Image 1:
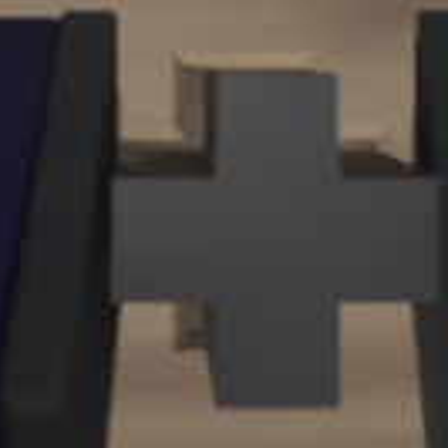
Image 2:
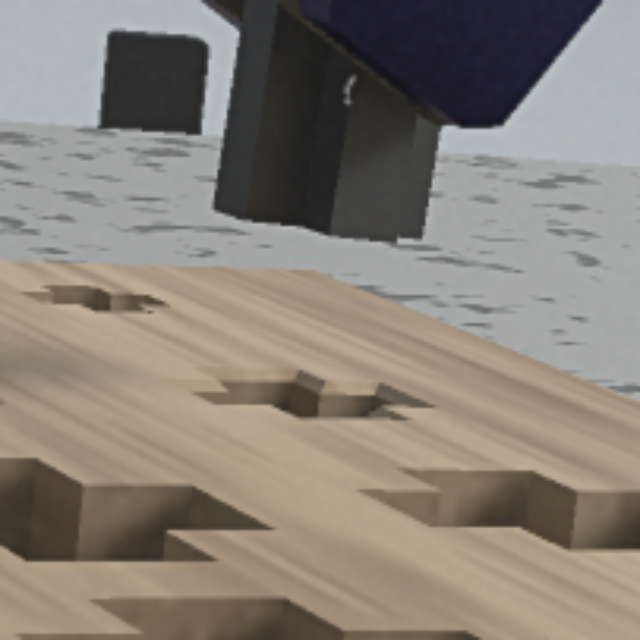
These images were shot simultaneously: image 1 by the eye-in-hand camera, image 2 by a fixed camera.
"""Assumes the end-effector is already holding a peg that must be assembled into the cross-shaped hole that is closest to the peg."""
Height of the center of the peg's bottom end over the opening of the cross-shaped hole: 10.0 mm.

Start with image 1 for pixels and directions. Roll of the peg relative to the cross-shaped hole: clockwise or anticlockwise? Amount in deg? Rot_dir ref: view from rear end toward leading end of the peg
Clockwise, 1°
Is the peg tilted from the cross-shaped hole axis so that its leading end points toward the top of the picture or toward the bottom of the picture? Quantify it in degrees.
Up, 4°
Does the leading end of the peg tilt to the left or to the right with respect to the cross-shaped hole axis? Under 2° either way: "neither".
neither
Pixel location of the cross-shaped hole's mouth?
(246, 199)
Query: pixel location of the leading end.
(250, 197)
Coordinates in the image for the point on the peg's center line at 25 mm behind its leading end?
(276, 238)
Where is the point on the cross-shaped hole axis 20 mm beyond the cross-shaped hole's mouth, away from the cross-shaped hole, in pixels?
(251, 195)
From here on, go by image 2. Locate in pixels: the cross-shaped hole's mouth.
(298, 392)
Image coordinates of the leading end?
(317, 225)
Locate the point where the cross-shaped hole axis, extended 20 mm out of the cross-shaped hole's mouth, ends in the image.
(337, 52)
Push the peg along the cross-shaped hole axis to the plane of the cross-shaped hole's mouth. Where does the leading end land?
(298, 392)
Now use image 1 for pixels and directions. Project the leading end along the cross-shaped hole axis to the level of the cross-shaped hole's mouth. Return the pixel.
(248, 199)
